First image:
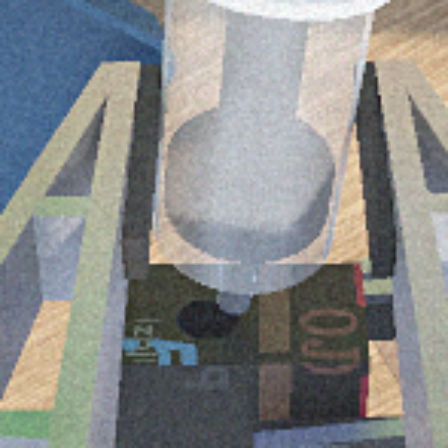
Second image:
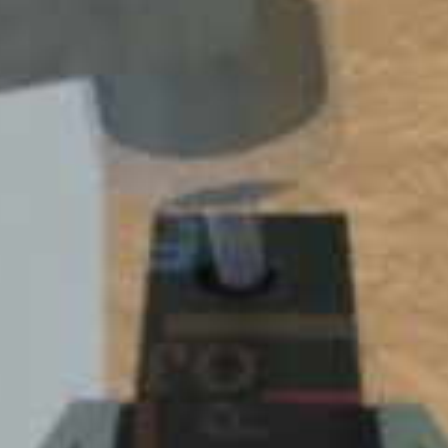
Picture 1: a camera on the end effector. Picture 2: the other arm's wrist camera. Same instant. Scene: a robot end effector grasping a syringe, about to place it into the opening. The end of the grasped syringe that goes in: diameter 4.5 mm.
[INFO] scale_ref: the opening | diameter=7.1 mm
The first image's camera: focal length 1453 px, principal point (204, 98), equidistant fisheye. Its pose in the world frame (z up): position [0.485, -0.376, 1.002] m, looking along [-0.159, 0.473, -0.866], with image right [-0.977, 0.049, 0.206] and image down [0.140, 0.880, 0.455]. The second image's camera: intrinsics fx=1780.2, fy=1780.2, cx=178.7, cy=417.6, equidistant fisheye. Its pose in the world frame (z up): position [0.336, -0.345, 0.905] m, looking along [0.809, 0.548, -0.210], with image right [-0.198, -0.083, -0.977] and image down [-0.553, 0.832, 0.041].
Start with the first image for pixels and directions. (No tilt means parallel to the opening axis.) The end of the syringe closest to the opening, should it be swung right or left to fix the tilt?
It should be swung right.
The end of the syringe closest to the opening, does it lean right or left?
It leans left.
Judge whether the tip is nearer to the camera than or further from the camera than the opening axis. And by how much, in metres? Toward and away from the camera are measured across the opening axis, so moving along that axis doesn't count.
0.000 m
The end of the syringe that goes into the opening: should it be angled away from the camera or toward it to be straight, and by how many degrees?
Toward the camera, 8°
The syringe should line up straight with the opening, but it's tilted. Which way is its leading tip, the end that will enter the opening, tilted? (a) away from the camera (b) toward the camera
a
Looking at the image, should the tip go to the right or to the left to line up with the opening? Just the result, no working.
Left
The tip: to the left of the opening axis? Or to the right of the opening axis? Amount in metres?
Right, 0.003 m
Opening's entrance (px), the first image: (207, 318)
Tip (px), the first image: (233, 302)
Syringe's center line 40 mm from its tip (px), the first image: (266, 30)
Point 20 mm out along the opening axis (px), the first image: (202, 180)
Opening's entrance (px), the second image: (236, 276)
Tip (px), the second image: (241, 273)
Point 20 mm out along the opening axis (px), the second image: (237, 55)
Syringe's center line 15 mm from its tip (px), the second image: (216, 115)
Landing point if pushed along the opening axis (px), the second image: (241, 295)
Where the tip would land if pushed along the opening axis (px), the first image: (234, 316)
